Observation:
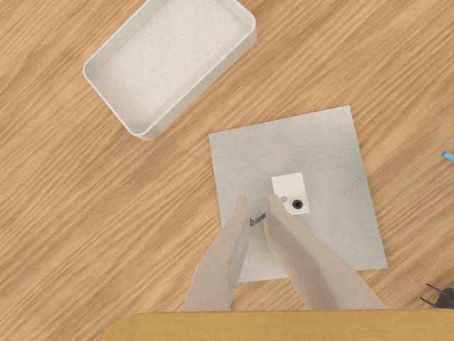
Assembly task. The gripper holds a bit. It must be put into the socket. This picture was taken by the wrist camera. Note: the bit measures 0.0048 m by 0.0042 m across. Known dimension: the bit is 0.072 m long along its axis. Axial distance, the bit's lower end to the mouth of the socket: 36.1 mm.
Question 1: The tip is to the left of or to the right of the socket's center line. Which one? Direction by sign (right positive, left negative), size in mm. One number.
-13.9
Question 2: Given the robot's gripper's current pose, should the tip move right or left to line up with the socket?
Right
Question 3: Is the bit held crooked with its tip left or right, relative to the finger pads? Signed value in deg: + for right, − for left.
26
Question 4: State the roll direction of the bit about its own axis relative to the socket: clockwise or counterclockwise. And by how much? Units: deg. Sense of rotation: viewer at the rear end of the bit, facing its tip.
Hard to tell from this view: probably between 21 degrees clockwise and 23 degrees counterclockwise. I'd look again from closer, or from another side.
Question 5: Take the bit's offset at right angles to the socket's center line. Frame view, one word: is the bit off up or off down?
up
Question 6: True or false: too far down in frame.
False
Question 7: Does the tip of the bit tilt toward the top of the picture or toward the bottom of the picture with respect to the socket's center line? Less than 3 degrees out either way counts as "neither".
Up
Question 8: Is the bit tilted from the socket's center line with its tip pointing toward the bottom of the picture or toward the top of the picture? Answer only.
Up
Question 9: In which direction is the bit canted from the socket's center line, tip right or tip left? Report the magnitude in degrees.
17 degrees right
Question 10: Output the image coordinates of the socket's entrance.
(297, 204)
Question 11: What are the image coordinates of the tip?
(284, 198)
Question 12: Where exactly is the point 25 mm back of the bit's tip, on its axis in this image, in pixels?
(275, 204)
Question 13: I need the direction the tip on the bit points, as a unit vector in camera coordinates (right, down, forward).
[0.45, -0.06, 0.89]
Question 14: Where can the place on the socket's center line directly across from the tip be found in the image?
(303, 205)
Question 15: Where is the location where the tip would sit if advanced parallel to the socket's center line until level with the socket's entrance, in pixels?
(282, 198)
